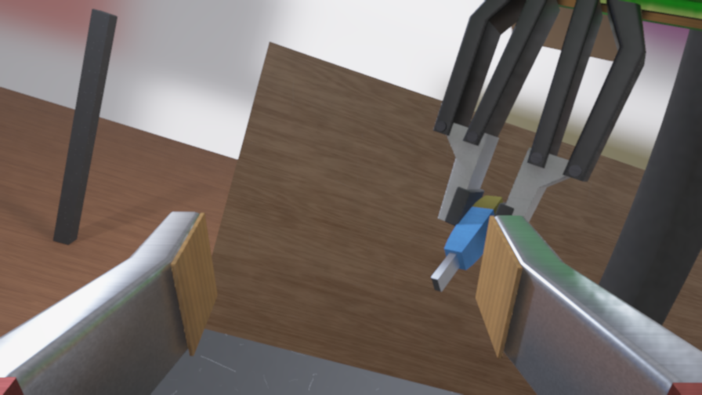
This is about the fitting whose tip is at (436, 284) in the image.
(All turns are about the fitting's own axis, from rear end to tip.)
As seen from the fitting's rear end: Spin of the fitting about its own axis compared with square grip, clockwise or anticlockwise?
Clockwise
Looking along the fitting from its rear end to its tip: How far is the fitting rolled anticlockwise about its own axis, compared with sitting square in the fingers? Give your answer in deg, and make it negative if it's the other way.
-19.0
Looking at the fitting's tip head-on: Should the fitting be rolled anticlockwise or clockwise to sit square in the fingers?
Clockwise
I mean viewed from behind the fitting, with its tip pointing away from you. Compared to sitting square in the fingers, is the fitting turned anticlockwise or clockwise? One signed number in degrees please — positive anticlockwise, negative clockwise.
-19.0
